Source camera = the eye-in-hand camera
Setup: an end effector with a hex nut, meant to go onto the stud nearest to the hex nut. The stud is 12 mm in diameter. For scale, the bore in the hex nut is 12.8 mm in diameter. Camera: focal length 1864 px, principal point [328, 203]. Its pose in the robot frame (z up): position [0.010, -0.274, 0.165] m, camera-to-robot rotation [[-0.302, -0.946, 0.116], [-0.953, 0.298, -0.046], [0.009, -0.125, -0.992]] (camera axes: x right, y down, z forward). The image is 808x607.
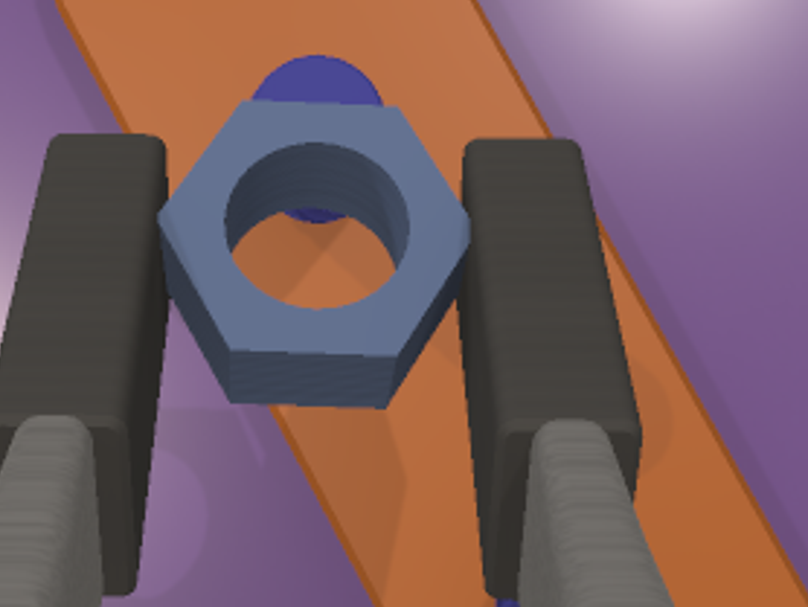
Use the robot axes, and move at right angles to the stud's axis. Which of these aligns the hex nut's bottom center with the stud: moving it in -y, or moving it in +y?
-y
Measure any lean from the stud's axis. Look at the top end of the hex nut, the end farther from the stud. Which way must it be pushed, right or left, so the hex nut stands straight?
Left
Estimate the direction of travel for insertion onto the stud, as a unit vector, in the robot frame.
[0.00, 0.00, -1.00]
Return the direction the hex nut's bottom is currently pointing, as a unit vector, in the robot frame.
[-0.31, 0.14, -0.94]
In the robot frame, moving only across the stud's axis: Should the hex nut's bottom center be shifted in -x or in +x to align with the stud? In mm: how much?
14.5 mm +x
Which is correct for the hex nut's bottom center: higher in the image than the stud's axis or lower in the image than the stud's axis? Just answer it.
lower
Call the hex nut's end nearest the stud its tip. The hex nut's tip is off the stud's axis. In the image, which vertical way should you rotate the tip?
Up
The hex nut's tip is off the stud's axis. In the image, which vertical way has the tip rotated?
Down
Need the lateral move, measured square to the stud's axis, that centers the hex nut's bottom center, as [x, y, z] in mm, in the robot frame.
[14.5, -5.1, 0.0]
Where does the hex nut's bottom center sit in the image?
[311, 285]
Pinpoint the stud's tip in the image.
[317, 121]
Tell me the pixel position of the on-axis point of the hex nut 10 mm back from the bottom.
[317, 225]
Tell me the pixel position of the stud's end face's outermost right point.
[385, 121]
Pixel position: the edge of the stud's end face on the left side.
[248, 121]
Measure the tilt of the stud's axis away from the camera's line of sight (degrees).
10
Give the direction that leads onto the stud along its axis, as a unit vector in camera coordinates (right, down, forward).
[-0.01, 0.12, 0.99]
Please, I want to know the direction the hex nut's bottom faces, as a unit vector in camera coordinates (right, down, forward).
[-0.05, 0.45, 0.89]
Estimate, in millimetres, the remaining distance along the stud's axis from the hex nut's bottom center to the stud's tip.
Unclear when looking along the axis: about 16 to 33 mm. A side view would settle it.
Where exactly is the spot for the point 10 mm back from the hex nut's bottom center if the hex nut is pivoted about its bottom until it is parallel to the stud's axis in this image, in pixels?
[311, 273]
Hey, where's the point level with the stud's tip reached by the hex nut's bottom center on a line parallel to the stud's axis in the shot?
[311, 302]
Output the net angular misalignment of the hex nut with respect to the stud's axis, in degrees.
20
